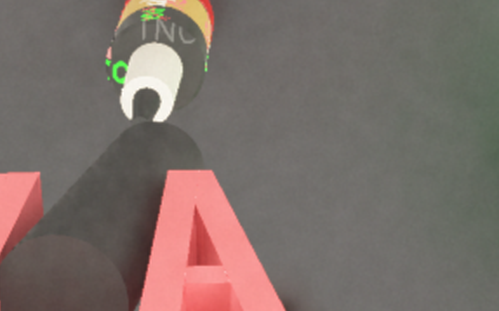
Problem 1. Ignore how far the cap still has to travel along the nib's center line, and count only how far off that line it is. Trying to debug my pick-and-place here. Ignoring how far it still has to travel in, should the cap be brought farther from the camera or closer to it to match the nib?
Farther
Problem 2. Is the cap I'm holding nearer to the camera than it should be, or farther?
It's nearer than it should be.
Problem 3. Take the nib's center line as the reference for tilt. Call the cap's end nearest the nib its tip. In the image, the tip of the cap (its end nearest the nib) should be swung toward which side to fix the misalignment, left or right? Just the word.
left
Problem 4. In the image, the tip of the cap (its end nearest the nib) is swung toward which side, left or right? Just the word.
right
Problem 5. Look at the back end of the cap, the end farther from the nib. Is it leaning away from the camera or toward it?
Toward it
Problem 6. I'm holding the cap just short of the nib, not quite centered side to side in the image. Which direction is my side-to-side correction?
Leftward.
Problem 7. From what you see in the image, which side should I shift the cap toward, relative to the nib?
The left
